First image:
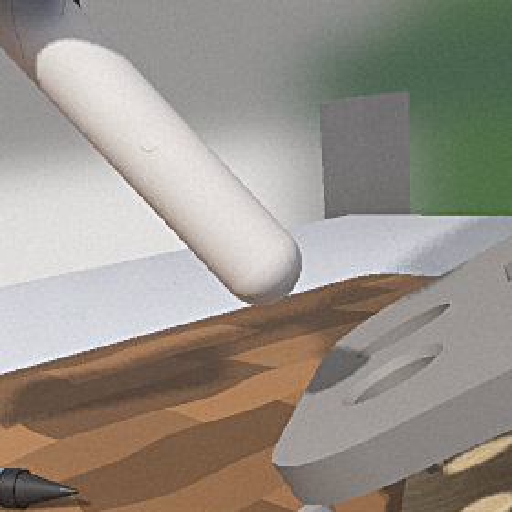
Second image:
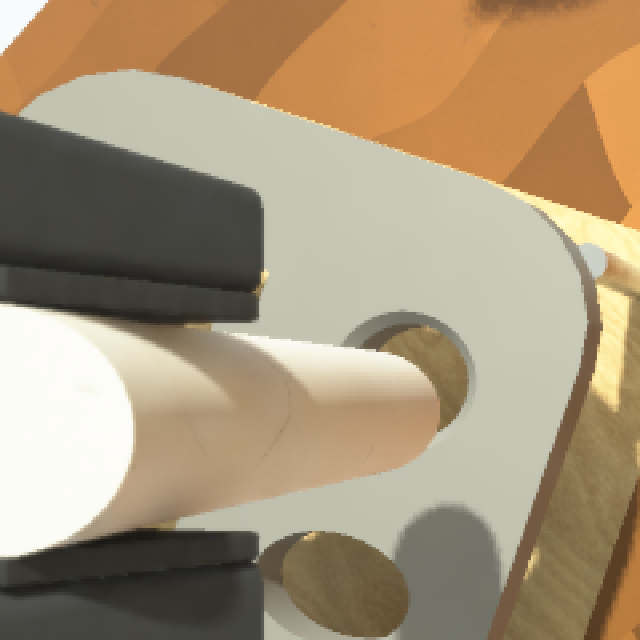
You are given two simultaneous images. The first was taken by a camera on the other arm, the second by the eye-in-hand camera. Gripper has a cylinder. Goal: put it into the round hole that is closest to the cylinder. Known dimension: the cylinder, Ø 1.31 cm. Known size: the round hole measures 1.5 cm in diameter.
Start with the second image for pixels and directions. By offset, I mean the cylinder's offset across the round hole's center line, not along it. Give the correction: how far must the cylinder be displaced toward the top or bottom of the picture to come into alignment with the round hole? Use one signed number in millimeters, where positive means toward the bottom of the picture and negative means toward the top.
-4 mm
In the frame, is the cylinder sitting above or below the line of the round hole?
Below
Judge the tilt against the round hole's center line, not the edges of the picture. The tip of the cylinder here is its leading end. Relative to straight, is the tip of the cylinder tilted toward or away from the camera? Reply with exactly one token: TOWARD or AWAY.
AWAY
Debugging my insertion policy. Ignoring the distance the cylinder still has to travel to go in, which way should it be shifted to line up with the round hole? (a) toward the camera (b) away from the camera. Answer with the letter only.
b
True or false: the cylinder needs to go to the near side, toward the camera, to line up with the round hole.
False
